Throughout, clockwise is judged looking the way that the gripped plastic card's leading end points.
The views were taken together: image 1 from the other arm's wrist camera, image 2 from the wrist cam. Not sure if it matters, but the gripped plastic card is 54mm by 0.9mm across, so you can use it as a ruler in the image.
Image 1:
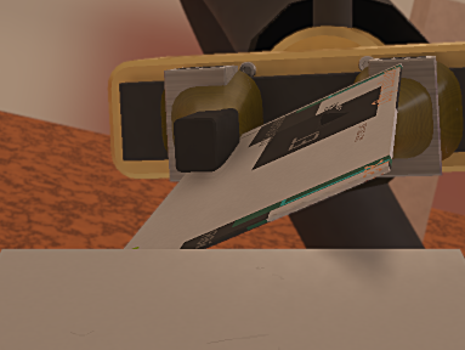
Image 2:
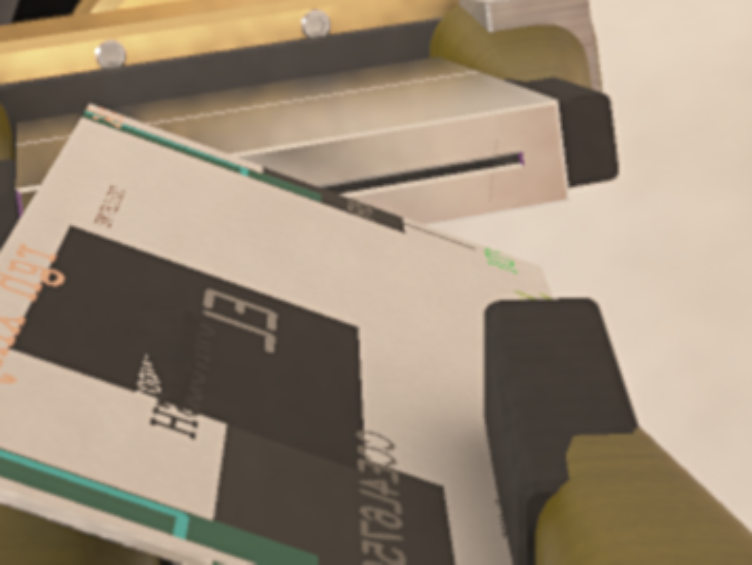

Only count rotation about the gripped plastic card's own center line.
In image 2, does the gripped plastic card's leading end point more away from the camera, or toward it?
Away
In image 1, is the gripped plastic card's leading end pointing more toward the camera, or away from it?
Toward
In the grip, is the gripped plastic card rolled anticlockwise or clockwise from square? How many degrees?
Clockwise, 22 degrees
